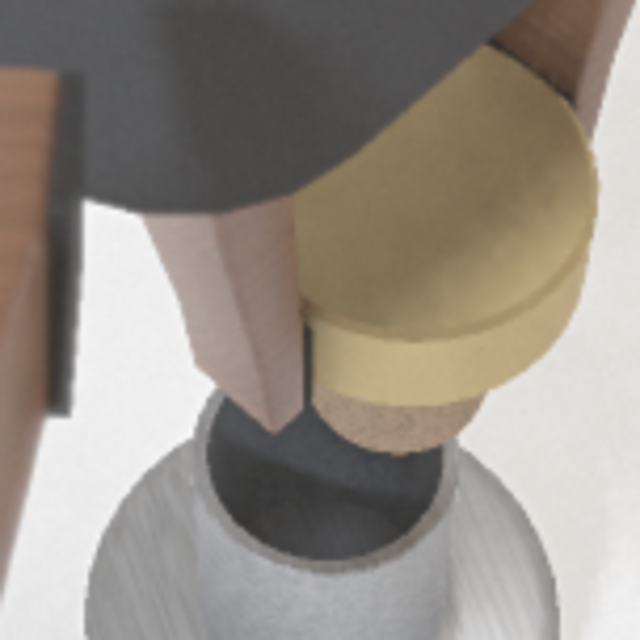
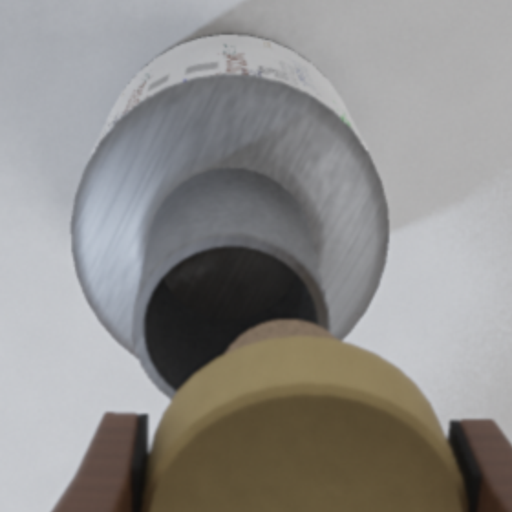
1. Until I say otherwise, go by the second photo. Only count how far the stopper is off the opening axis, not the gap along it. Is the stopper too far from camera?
Yes

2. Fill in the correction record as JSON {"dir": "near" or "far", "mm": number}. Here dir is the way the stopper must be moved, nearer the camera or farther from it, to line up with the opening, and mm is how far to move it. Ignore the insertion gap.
{"dir": "near", "mm": 4}

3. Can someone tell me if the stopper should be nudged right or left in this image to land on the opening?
It should be nudged left.
